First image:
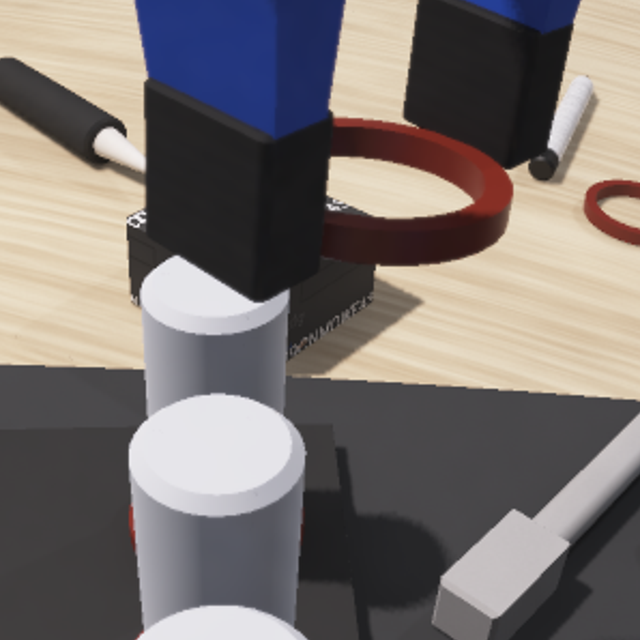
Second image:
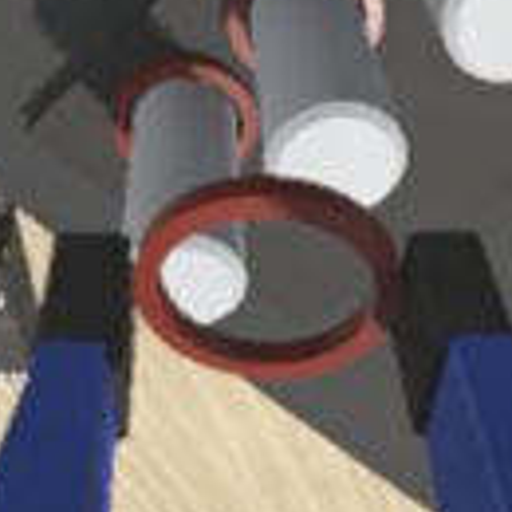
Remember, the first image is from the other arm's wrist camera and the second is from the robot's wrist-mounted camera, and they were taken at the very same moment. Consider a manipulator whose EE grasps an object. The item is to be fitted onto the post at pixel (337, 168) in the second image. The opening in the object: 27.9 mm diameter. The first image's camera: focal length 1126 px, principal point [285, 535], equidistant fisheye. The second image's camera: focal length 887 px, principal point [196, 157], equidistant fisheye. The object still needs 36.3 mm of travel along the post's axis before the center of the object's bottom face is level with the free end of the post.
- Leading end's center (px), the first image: [364, 200]
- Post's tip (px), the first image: [216, 441]
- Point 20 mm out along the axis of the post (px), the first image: [216, 323]
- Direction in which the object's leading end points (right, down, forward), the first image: [-0.07, 0.75, 0.66]
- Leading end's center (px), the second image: [267, 273]
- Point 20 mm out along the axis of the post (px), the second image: [353, 246]
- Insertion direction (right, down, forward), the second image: [0.00, -0.59, 0.81]
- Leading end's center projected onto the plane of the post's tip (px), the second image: [254, 118]
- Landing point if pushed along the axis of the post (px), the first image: [343, 428]
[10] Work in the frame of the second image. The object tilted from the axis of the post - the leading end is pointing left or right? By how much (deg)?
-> 6° right
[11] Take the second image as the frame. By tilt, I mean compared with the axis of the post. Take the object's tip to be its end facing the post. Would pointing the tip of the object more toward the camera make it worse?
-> Yes
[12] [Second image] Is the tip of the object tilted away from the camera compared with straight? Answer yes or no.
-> no
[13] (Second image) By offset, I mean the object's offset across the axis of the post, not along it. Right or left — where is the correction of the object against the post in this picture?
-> Right
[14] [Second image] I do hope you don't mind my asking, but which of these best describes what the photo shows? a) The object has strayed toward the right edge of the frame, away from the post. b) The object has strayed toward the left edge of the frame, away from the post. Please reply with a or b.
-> b
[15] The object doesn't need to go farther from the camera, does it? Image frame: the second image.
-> Yes, it does.
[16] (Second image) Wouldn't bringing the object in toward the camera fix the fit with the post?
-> No
